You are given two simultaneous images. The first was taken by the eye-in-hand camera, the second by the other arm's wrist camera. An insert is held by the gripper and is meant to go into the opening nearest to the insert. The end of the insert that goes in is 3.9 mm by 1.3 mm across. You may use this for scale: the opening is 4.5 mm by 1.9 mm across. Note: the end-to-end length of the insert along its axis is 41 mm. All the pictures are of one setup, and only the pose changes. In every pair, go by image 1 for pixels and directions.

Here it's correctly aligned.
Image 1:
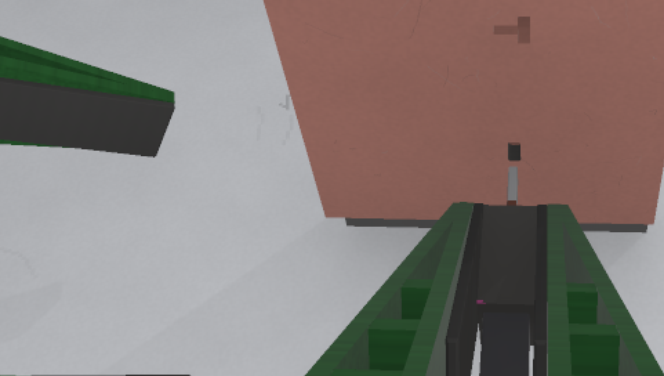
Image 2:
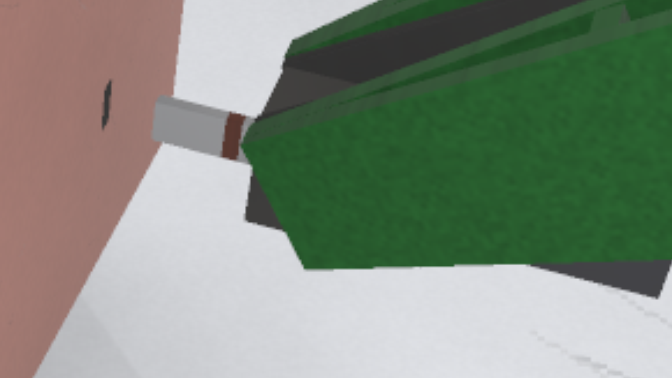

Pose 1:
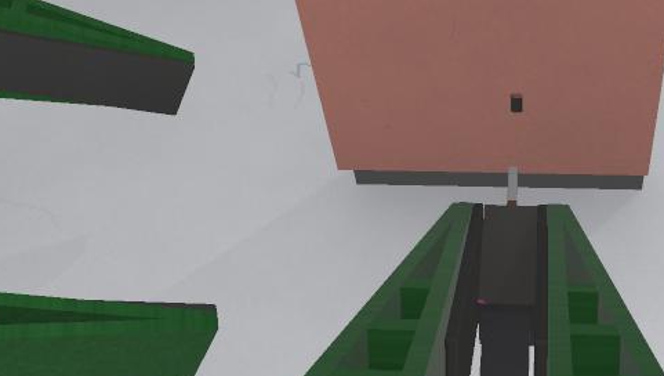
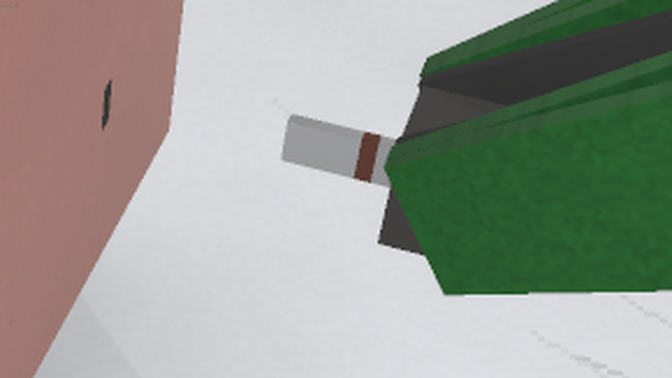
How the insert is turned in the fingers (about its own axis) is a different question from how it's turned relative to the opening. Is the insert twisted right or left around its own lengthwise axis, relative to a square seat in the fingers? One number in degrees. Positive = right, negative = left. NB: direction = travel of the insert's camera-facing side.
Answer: 1
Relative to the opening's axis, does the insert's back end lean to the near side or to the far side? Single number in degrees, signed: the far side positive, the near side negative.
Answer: 0

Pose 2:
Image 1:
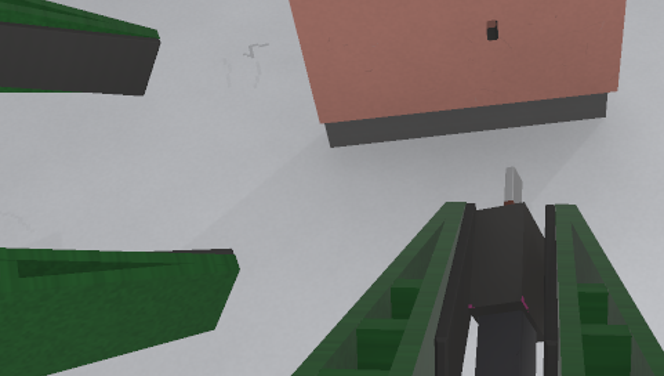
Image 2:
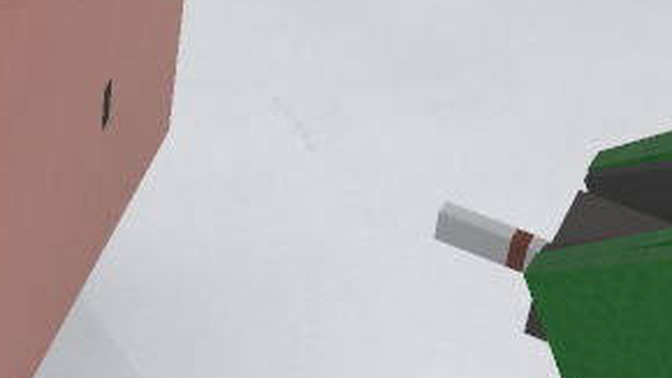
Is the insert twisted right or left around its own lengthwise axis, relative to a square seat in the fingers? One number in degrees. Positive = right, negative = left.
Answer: -18
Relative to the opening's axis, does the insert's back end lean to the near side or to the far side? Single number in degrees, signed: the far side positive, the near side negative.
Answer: 0

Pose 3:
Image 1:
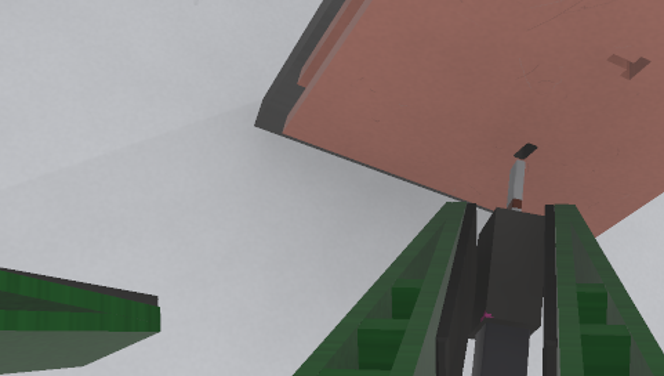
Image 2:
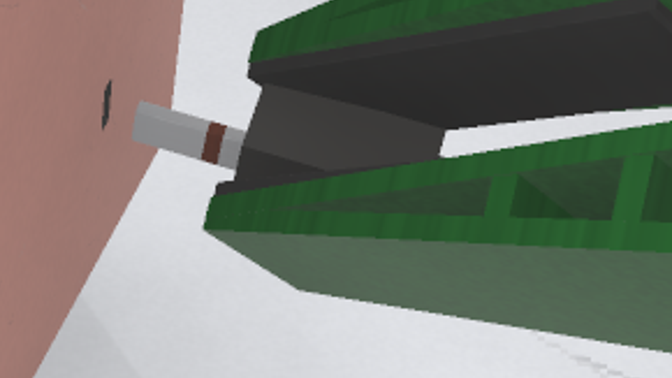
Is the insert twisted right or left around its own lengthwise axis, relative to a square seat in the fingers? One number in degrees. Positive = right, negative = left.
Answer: 16
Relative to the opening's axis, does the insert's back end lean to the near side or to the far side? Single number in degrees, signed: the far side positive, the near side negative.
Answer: 6

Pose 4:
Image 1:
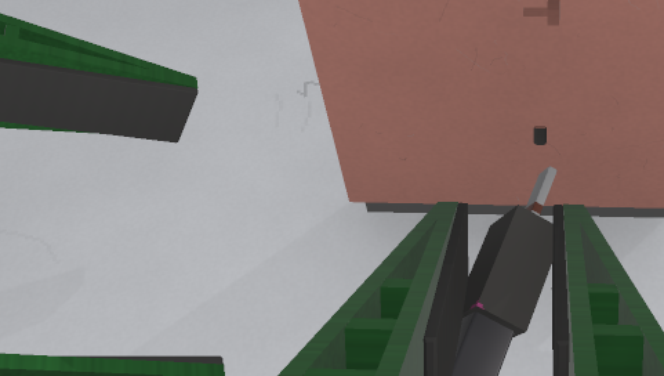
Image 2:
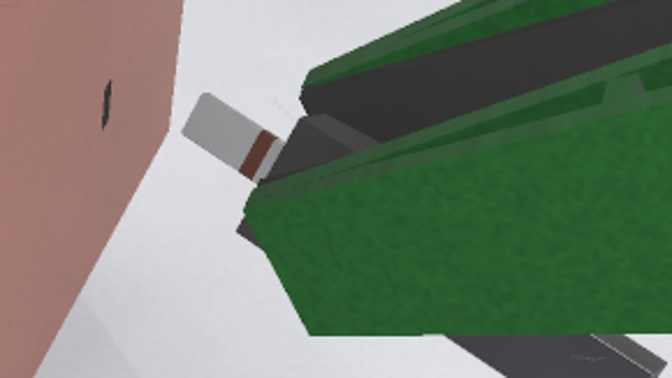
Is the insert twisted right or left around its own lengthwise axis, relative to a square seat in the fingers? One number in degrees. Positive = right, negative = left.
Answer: 25
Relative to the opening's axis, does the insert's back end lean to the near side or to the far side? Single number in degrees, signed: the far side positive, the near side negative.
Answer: 9

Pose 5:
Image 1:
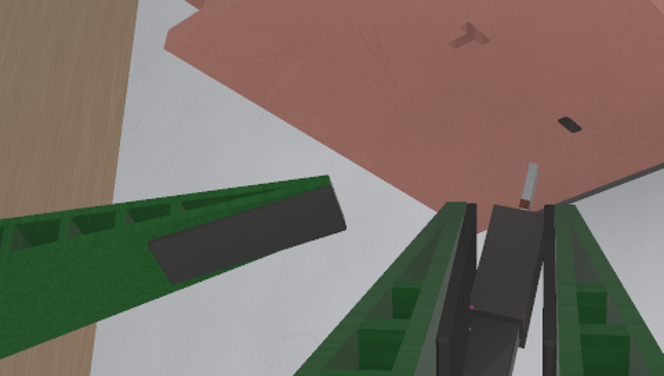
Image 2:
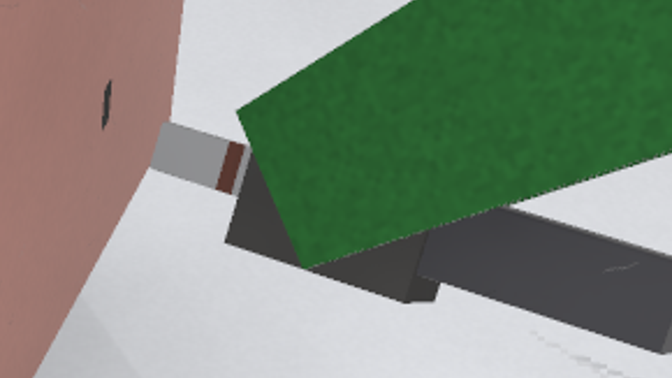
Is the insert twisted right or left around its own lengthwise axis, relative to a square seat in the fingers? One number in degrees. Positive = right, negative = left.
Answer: 0
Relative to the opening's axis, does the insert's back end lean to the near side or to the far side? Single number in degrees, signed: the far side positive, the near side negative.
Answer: 1
